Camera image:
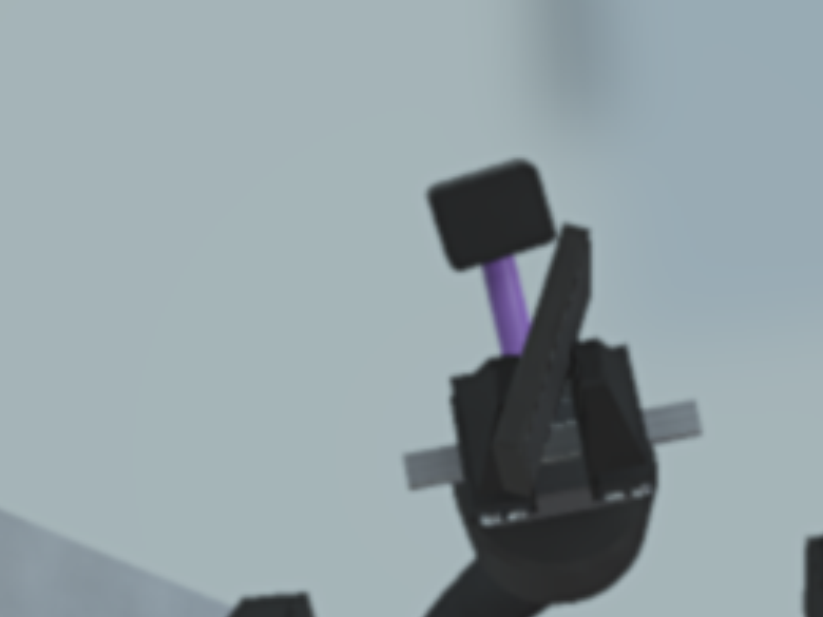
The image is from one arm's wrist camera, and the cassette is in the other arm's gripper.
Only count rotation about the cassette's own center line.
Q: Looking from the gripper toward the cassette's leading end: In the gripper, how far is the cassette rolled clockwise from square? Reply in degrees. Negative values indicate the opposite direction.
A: -27
